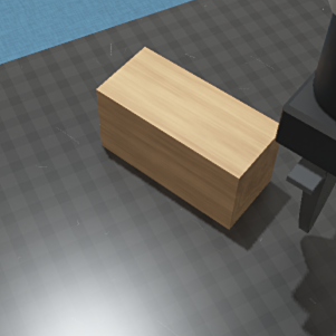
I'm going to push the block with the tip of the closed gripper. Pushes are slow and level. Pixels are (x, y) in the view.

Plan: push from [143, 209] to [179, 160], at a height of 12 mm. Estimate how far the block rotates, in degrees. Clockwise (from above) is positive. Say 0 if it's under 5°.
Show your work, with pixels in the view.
In the view, it goes mostly up.
The center of mass is at [186, 136]. Projected to the push's height, it's at [184, 154].
The push's line passes through the center of mass.
Pushing up, through the center of mass, slides it with almost no turn.
Answer: 0
